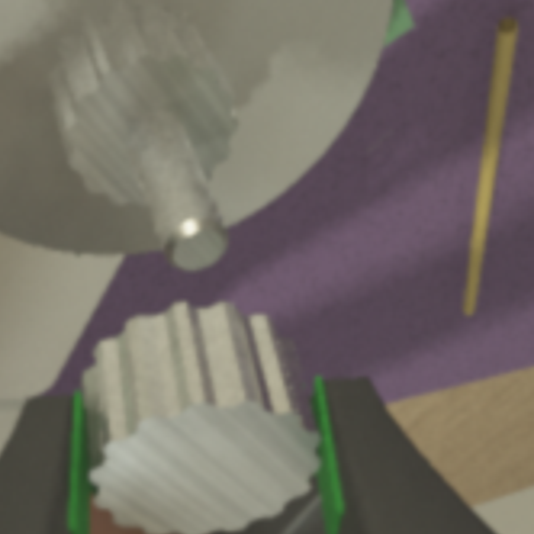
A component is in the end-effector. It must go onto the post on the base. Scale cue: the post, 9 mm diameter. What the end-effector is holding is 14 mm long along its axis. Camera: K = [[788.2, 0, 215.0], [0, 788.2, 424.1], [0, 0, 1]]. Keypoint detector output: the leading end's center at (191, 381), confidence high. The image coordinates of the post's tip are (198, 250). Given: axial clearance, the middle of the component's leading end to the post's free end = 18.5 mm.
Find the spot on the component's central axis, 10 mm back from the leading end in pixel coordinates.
(203, 446)
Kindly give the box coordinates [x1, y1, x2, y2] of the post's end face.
[173, 230, 223, 269]
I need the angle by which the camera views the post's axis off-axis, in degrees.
46.5
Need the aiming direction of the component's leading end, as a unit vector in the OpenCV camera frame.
[-0.16, -0.78, 0.60]
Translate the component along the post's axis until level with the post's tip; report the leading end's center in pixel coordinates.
(154, 274)
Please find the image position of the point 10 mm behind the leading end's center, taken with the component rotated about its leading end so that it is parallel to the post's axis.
(214, 448)
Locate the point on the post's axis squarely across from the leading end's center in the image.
(240, 356)
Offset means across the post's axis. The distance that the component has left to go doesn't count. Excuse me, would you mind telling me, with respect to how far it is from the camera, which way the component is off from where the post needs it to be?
Too far from the camera
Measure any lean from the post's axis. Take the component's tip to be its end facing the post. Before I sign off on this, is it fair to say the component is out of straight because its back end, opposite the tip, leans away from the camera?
No
